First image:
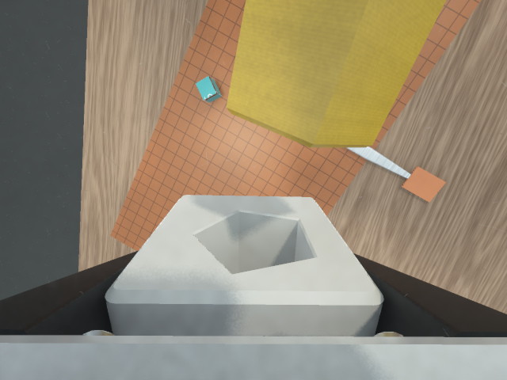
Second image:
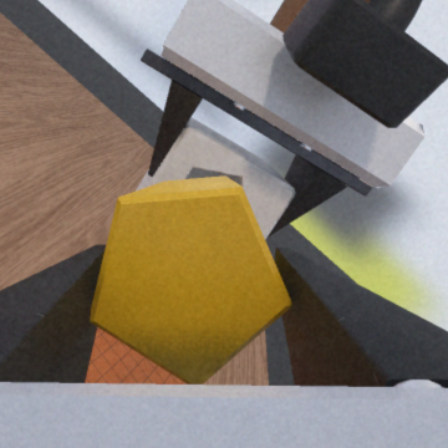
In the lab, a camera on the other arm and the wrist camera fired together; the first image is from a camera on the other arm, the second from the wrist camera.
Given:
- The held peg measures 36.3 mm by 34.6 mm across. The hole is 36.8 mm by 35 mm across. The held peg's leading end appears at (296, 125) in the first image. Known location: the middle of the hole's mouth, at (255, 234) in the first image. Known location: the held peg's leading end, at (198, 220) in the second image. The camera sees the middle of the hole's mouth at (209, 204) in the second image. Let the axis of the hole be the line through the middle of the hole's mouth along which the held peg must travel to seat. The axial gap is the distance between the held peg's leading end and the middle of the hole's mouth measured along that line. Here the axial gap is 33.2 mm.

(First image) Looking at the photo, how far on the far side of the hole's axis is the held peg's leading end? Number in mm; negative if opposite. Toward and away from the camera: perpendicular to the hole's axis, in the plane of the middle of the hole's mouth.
-1

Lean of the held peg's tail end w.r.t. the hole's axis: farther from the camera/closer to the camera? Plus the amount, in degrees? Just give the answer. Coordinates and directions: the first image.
closer, 9°

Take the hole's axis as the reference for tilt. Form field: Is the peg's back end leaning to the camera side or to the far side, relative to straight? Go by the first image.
The back end leans 9° to the camera side.

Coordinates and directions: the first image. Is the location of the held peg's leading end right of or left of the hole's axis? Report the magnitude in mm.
right, 10 mm

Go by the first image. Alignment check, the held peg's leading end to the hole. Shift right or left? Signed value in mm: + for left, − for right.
+10

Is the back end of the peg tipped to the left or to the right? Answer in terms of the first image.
right

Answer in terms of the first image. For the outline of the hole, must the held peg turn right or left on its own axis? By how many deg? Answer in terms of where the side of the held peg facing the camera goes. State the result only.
left, 18°
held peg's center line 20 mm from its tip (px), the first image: (326, 37)
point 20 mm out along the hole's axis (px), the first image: (257, 172)
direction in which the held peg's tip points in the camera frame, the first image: [-0.24, 0.85, 0.47]
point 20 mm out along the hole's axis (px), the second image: (213, 222)
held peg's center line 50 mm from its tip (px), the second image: (192, 252)
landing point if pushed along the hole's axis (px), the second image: (193, 191)
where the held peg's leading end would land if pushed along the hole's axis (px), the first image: (287, 238)

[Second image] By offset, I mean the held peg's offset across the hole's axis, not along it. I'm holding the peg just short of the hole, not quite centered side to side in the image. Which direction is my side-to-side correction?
Rightward.

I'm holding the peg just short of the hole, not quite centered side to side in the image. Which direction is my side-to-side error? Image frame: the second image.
Leftward.

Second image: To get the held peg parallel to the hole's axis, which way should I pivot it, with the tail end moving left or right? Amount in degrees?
right, 2°

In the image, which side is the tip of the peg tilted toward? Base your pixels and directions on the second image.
Right

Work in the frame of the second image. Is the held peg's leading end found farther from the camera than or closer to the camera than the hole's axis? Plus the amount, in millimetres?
closer, 8 mm

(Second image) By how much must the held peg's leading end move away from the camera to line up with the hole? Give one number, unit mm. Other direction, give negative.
+8
